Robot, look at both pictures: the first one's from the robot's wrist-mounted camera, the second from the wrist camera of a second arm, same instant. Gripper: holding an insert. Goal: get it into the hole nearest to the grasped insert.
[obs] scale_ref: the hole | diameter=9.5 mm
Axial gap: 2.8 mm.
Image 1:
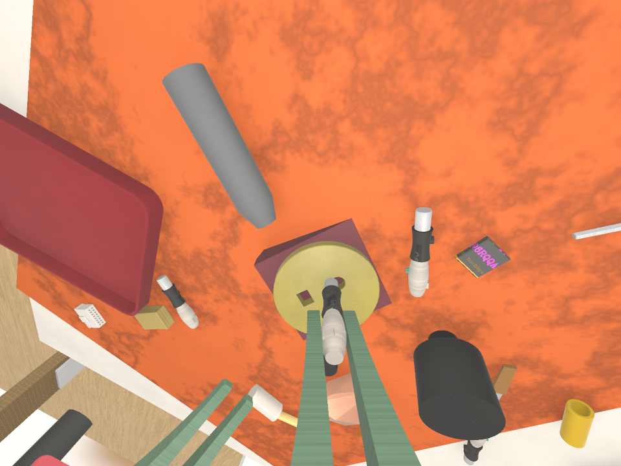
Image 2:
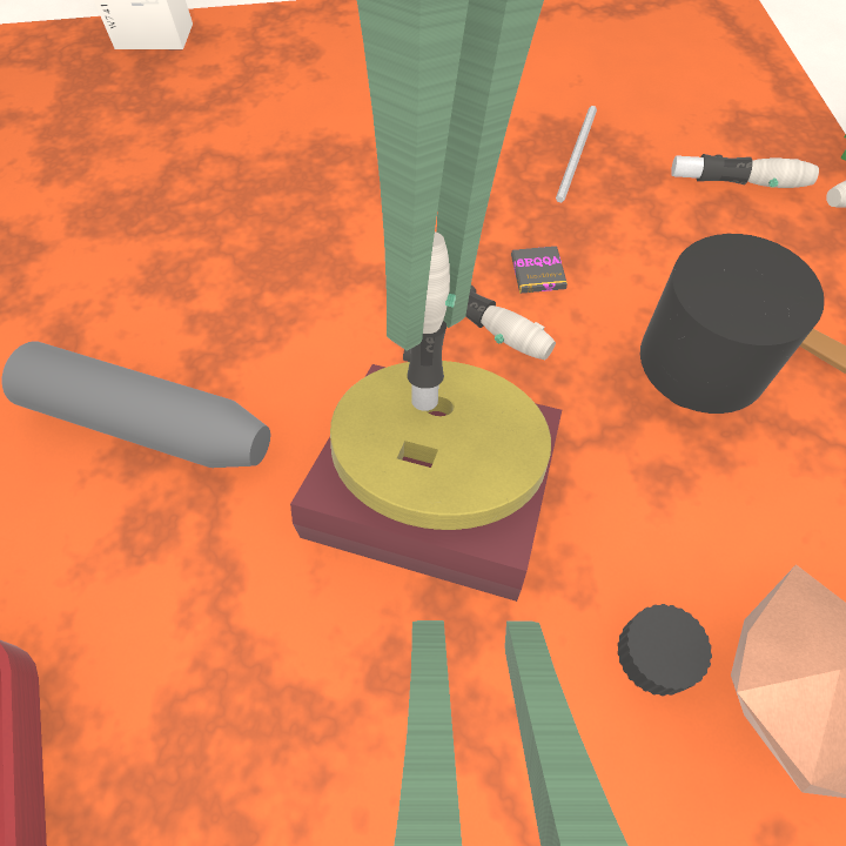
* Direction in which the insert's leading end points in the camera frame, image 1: [0.05, -0.35, 0.94]

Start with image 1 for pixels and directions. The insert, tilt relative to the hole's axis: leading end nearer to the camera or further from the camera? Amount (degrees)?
0.8° further

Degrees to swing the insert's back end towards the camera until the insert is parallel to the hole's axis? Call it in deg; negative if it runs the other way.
-0.8
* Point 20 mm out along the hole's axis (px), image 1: [341, 303]
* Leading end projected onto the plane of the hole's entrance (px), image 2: [424, 408]
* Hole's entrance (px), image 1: [337, 283]
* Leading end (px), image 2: [424, 401]
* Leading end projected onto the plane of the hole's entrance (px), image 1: [330, 280]

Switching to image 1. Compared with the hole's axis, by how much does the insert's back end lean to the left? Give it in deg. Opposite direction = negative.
3.9

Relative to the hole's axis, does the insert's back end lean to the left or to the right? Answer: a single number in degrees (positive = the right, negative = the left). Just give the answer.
-3.9
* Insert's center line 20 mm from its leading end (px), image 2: [426, 353]
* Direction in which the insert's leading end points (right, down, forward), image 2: [-0.02, 0.69, 0.72]
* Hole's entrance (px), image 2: [438, 405]

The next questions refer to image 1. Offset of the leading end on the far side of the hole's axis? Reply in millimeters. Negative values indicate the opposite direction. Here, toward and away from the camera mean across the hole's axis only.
-3.0

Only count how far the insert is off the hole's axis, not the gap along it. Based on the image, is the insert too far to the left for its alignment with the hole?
Yes

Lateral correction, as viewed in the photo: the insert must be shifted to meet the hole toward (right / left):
Right
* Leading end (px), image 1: [331, 283]
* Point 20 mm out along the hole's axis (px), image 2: [444, 355]
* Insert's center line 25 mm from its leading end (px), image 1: [332, 308]

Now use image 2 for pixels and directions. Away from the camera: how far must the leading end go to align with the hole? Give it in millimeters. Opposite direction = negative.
2.1

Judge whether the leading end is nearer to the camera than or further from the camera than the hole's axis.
Nearer
